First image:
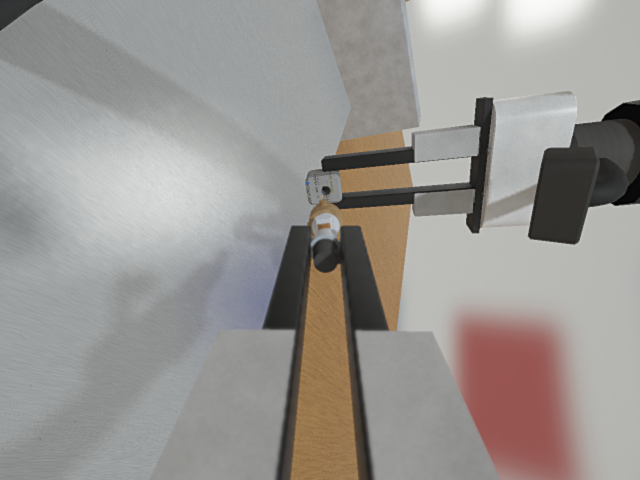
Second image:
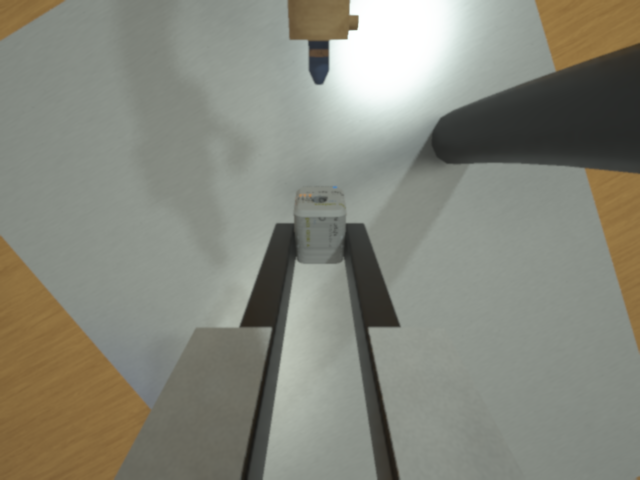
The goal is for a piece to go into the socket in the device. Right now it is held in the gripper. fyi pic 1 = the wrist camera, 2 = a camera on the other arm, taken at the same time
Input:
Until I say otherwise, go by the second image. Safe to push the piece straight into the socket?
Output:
Yes. It's lined up and straight, so slide it straight in.
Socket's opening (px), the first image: (325, 190)
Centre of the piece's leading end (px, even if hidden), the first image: (325, 210)
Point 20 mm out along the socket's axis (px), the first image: (325, 198)
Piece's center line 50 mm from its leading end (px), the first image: (325, 242)
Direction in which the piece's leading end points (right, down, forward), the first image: [0.02, -0.43, 0.90]
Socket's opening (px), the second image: (319, 199)
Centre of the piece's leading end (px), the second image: (319, 84)
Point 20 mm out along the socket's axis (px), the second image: (319, 158)
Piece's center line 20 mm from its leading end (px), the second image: (318, 19)
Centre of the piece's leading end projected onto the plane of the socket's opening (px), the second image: (319, 199)
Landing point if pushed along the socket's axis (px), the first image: (325, 190)
